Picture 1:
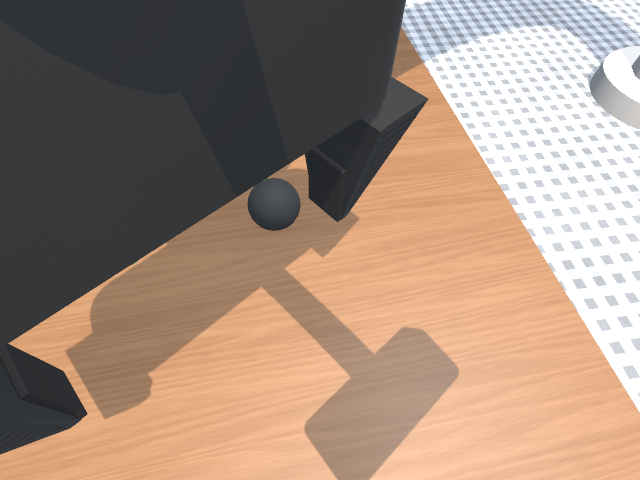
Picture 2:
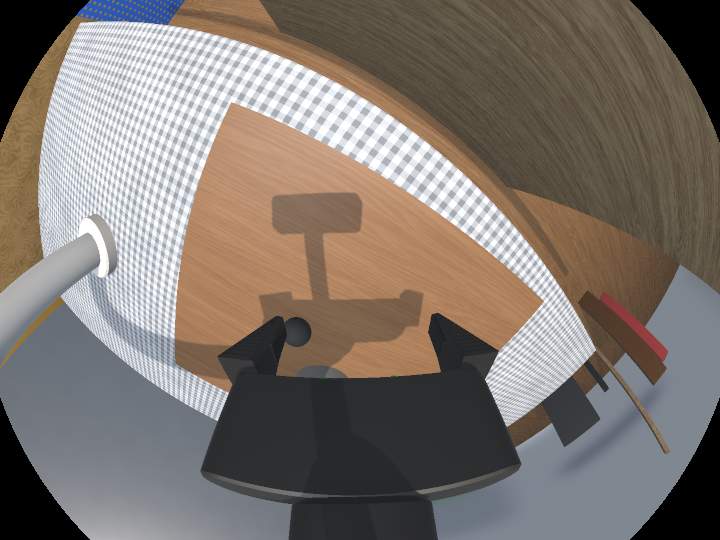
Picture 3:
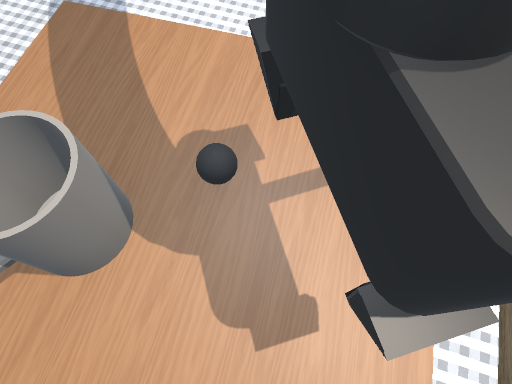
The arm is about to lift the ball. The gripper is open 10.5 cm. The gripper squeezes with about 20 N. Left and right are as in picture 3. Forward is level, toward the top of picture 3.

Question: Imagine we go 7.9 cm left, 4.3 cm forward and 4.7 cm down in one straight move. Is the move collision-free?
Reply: Yes.
